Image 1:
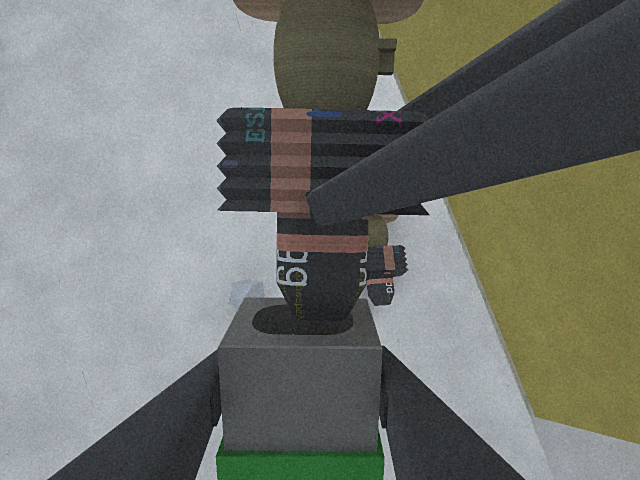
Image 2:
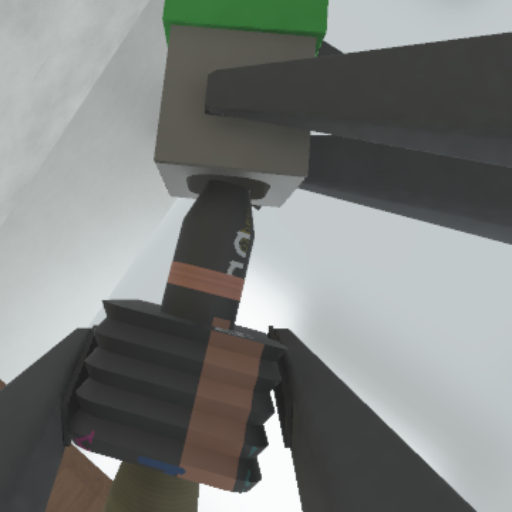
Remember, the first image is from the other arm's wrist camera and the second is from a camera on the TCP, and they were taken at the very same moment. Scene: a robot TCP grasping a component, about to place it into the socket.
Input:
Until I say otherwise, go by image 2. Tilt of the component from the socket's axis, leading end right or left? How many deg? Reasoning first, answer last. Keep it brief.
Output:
Leading end at (228, 189)
50 mm back along its center line: (162, 462)
If it were straight, that would be at (202, 469)
The difference has a component of 39.8 px left
At about 5.73 px/mm, that's 39.8 / 5.73 = 6.9 mm
Its back end leans asin(6.9 / 50) = 8° that way, so its leading end points right
Answer: Right, 8 degrees

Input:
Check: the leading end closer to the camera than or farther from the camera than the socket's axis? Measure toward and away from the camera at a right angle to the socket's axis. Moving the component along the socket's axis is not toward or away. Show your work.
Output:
Image 2: leading end at (228, 189), socket at (227, 188)
Image 1: leading end at (320, 315), socket at (303, 318)
Let g be the gap along the axis, d the offset away from image 2's camera, and s the offset to the right in image 2
s ≈ 0.3 mm
In image 2 it looks 0.2 mm out along the axis: 0.98 g + 0.19 d = 0.2
In image 1 it looks 4.2 mm across the axis (right is positive): -1.0 d - 0.04 s = 4.2
Solving: g = 1.0 mm, d = -4.2 mm
Answer: Closer
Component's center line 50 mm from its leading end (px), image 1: (325, 102)
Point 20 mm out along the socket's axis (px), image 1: (302, 238)
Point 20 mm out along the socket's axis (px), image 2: (217, 288)
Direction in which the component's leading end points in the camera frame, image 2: [0.24, -0.94, 0.22]
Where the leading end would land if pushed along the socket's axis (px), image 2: (229, 184)
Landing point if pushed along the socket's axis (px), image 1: (320, 319)
